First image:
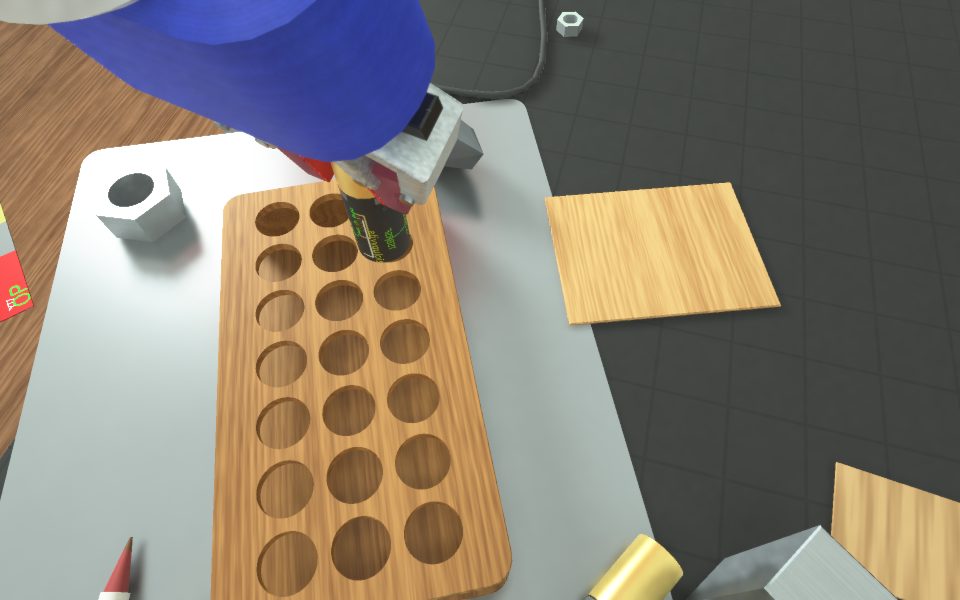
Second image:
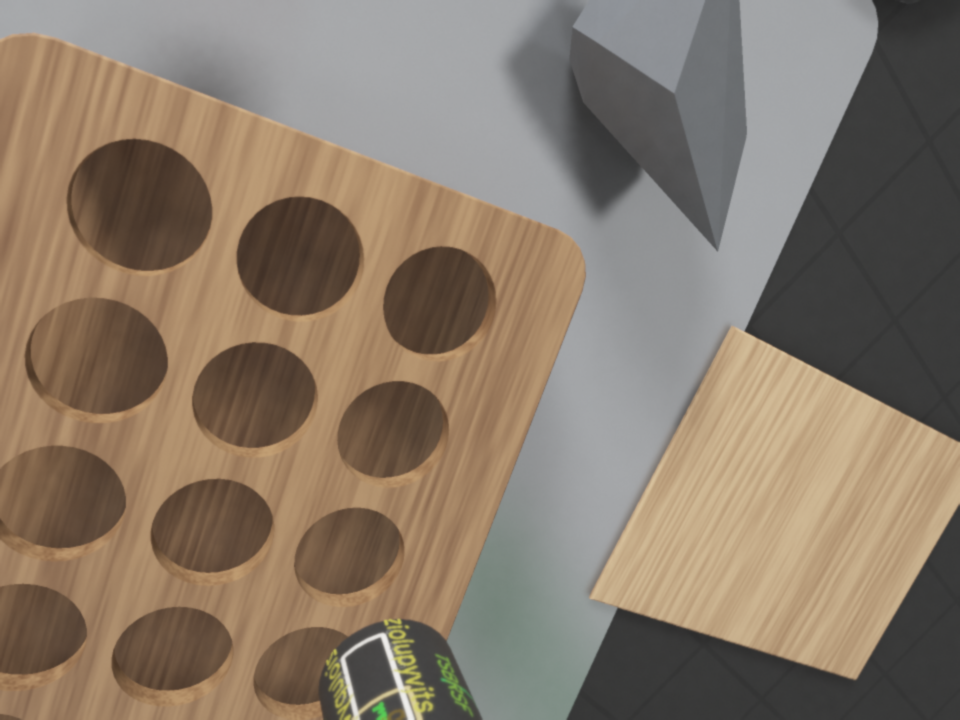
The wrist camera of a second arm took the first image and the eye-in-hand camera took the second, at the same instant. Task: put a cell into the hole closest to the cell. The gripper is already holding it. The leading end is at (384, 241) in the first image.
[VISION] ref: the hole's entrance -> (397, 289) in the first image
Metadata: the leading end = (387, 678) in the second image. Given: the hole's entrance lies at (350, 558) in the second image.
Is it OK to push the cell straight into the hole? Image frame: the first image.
Yes. It's lined up and straight, so push it straight in.
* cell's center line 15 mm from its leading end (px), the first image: (378, 217)
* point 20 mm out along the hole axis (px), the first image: (390, 265)
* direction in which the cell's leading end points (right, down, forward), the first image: [0.01, 0.50, 0.86]
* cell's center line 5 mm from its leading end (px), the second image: (394, 699)
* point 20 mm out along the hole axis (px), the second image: (368, 615)
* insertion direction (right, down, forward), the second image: [-0.30, -0.28, 0.91]
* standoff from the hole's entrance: 37.2 mm
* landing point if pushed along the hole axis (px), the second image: (349, 557)
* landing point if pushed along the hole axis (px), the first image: (396, 289)
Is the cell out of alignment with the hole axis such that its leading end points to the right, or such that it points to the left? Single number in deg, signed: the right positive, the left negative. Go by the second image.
0.0
